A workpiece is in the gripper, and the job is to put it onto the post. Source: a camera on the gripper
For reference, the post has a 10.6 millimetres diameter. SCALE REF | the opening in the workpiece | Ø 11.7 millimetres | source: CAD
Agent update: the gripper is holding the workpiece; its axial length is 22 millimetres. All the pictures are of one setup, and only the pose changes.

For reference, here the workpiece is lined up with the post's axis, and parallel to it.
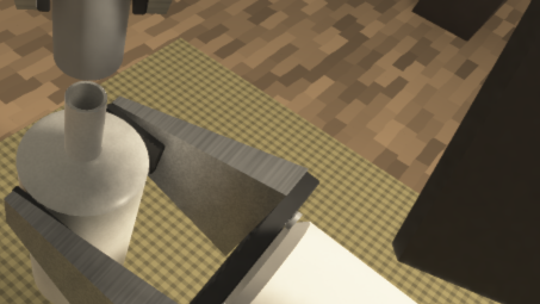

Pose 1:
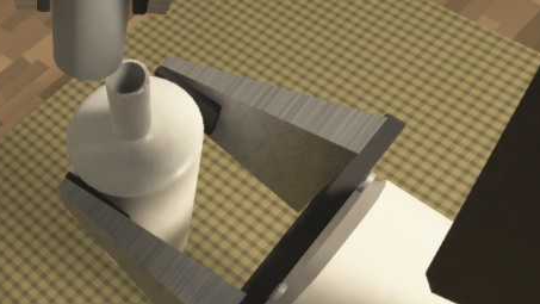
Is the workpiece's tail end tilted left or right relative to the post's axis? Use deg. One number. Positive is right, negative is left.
12.6

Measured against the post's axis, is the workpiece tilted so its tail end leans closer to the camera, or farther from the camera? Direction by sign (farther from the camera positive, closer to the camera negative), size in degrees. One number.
7.2
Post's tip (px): (127, 77)
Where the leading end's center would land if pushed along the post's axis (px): (93, 82)

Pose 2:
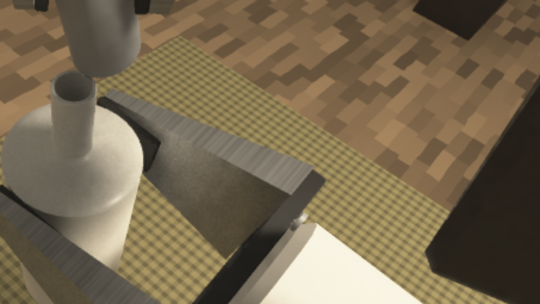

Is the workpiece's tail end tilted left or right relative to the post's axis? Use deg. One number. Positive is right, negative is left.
-13.4

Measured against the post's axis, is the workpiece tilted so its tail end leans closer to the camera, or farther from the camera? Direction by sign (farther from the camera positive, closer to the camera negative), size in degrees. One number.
-6.7

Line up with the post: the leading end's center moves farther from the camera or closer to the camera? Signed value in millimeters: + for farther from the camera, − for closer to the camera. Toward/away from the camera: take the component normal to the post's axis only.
-6.8
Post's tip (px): (73, 86)
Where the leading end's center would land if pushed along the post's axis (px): (104, 66)

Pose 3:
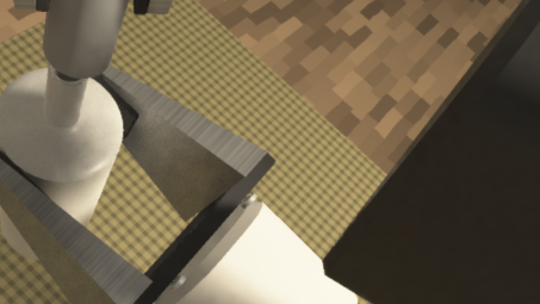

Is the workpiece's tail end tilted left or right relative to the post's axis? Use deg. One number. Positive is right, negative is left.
1.2

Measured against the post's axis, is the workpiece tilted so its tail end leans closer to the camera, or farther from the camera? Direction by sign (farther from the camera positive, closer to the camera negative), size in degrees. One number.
4.0

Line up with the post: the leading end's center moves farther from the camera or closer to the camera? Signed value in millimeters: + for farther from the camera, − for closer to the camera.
6.2
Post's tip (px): (69, 66)
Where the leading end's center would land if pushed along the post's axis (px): (70, 88)

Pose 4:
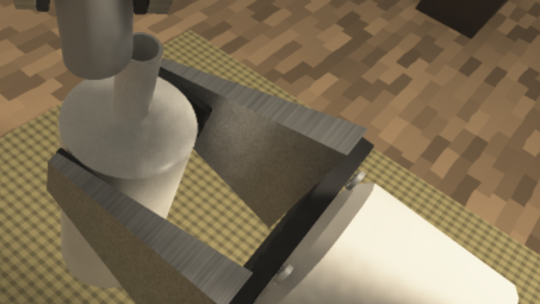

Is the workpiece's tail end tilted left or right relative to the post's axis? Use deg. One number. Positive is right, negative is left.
-6.7

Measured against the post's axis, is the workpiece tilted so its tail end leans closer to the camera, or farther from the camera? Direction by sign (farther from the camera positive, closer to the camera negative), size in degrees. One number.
-2.5

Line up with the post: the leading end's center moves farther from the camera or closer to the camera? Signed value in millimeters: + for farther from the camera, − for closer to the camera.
6.9
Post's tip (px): (140, 47)
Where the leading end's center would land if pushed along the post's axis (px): (96, 64)

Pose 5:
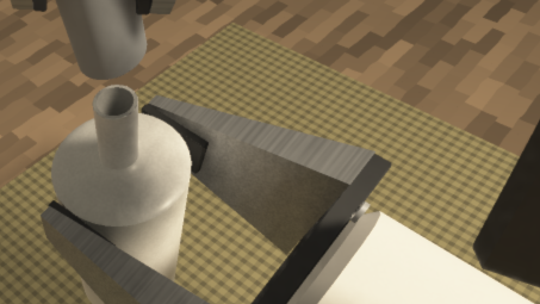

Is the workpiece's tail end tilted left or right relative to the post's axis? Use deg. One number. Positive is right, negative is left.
-9.4

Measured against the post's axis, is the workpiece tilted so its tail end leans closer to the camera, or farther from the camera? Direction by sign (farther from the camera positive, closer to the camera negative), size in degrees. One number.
0.5

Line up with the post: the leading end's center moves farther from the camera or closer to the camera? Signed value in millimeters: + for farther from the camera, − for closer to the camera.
-5.5
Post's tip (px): (115, 101)
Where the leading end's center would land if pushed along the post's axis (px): (114, 83)

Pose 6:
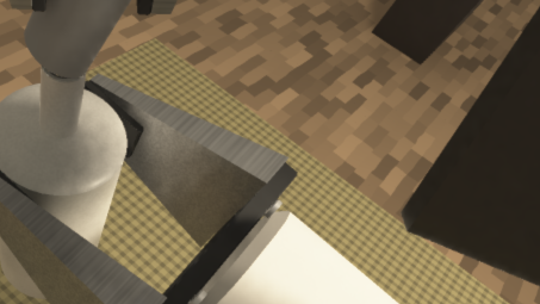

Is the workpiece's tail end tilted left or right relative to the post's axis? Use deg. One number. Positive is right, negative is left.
21.1

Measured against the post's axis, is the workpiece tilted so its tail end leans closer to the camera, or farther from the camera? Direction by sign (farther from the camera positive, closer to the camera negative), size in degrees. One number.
2.0

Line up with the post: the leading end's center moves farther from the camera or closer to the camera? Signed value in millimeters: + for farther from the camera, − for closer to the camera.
1.2
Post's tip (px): (64, 64)
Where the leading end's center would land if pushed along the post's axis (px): (55, 67)

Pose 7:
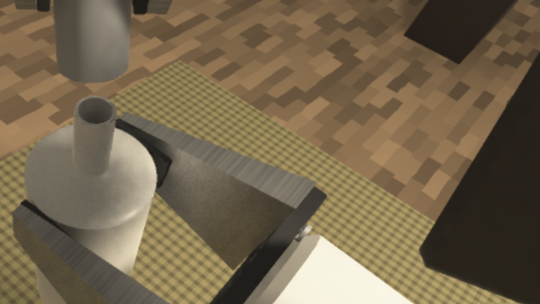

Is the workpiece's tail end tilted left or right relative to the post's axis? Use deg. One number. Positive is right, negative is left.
-4.0

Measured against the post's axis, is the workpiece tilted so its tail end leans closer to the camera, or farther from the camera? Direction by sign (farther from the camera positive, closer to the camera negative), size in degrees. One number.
14.3

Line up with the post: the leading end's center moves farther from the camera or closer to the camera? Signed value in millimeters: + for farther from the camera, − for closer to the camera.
2.0
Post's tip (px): (95, 110)
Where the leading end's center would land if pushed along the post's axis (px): (89, 116)
